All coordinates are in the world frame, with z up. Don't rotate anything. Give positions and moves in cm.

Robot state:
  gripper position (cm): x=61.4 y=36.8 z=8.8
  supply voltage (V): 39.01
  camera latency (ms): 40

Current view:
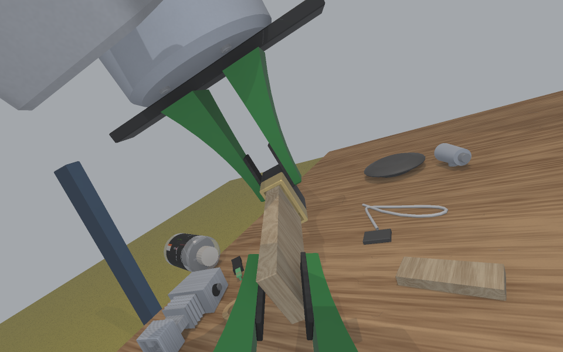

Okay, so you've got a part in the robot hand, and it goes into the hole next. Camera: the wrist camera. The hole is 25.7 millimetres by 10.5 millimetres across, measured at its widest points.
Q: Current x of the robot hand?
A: 61.4 cm
